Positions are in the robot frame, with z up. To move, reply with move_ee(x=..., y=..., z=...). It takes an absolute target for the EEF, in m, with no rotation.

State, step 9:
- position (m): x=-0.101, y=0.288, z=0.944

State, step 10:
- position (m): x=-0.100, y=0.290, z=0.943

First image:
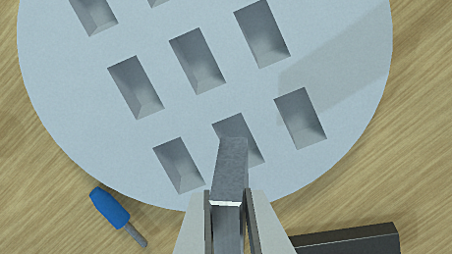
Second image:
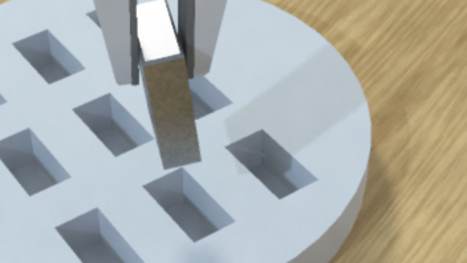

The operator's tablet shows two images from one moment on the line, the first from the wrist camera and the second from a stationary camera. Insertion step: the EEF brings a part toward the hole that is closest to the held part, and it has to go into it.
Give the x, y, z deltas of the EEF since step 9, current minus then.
x=0.001, y=0.002, z=-0.001

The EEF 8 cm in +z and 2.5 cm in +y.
move_ee(x=-0.100, y=0.315, z=1.023)

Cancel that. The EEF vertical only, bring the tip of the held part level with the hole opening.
move_ee(x=-0.100, y=0.290, z=0.922)
